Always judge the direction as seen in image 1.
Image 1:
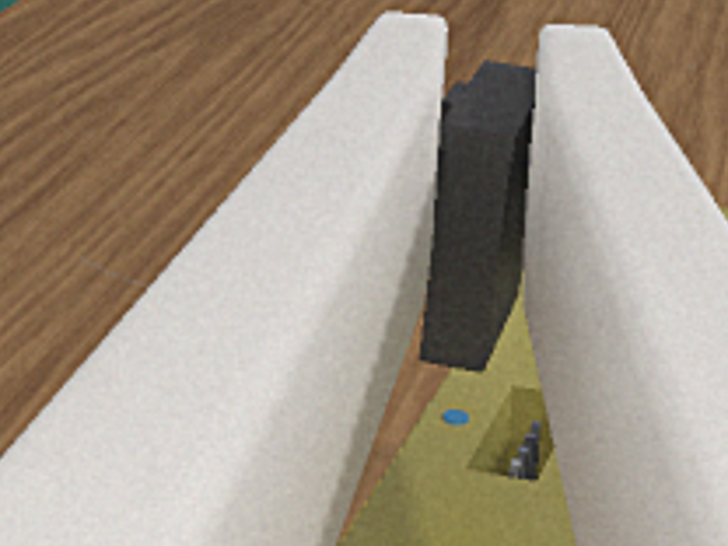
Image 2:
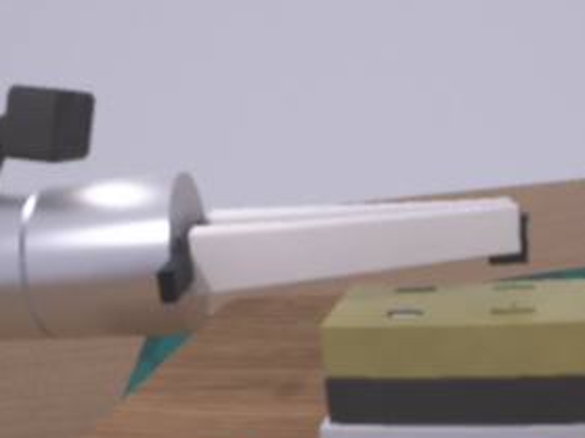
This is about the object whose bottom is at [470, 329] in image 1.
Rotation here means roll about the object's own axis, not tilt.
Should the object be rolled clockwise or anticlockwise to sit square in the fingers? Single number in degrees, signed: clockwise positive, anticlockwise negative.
-9
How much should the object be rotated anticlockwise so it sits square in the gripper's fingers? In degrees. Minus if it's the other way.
+9
